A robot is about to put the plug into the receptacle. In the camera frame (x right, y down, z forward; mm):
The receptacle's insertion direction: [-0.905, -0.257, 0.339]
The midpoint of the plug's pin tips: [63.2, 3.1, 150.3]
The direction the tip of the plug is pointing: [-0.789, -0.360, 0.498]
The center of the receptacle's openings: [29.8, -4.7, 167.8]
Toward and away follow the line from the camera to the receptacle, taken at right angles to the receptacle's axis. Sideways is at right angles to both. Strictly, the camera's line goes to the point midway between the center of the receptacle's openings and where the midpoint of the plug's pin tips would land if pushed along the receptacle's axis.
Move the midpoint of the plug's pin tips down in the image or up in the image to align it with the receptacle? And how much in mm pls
down, 2 mm
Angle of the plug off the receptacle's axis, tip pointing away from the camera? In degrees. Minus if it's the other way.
11
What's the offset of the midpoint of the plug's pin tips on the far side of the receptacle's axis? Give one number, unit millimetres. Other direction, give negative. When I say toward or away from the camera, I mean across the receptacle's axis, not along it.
-5
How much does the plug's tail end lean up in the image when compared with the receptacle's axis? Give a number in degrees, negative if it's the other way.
-7
